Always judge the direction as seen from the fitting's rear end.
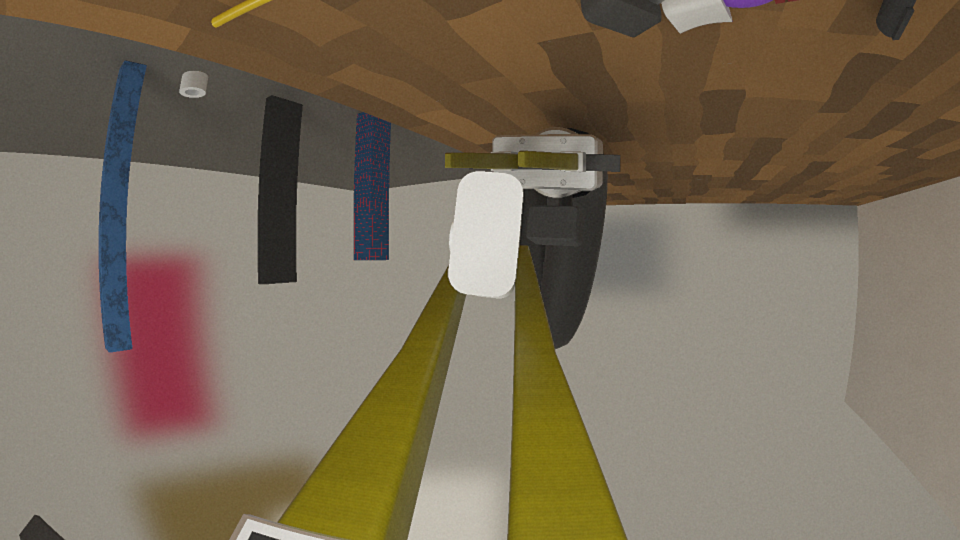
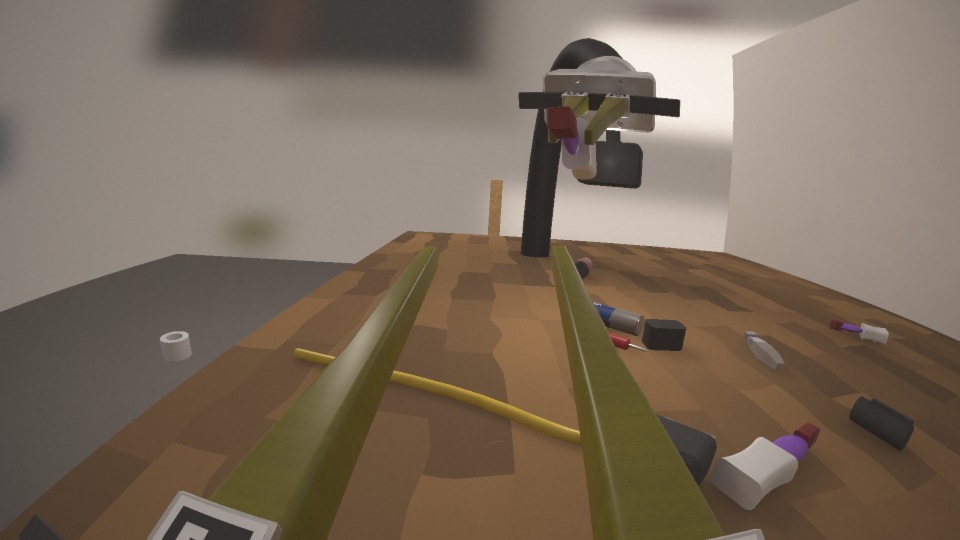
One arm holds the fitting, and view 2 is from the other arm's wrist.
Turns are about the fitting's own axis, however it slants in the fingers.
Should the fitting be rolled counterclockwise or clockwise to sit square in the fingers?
Counterclockwise
